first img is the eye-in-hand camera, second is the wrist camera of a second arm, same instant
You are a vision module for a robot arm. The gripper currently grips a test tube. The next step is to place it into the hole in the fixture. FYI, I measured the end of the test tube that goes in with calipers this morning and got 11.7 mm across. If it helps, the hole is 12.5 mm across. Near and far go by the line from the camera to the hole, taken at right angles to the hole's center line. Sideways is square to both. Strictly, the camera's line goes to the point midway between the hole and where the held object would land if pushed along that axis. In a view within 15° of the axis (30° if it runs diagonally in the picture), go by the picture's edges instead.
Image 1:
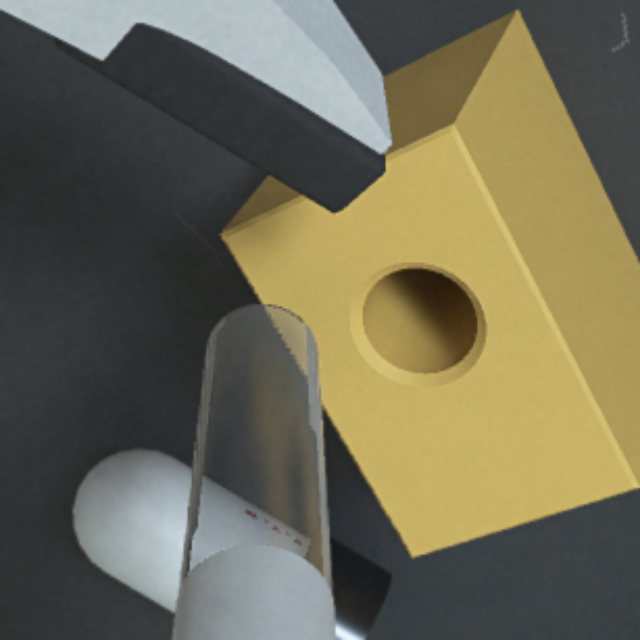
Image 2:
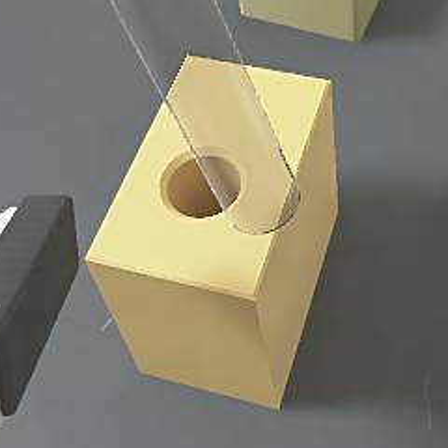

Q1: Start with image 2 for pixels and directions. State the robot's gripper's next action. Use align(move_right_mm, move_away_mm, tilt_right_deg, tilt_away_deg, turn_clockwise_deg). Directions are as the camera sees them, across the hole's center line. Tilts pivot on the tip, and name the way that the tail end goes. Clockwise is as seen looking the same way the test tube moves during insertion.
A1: align(-8.8, 12.1, 11, -13, 0)
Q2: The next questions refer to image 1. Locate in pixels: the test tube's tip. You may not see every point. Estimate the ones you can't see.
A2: [262, 352]
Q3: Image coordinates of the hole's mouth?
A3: [417, 326]
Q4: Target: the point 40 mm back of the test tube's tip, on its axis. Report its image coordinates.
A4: [256, 563]
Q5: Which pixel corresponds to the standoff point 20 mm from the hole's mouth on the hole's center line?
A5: [374, 420]
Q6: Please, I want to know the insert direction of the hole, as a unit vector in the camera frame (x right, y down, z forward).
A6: [0.28, -0.51, 0.82]
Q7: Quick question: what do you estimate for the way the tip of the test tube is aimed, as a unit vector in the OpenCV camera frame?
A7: [0.00, -0.47, 0.88]
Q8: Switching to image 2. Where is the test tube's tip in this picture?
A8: [265, 206]
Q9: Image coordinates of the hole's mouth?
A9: [203, 182]
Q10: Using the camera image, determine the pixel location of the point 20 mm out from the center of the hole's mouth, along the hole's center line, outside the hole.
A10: [183, 106]
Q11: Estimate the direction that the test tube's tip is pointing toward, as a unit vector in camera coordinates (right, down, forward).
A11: [0.29, 0.75, 0.59]
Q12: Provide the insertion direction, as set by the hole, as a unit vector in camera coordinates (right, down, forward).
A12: [0.06, 0.67, 0.74]
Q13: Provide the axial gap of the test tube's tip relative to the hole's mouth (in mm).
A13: 7 mm
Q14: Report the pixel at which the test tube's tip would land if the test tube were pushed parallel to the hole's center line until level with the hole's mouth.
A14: [269, 231]
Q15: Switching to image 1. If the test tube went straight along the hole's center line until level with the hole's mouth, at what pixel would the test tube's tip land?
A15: [281, 322]
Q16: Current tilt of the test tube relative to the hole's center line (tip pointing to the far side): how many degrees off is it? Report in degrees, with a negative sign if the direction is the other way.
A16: 10
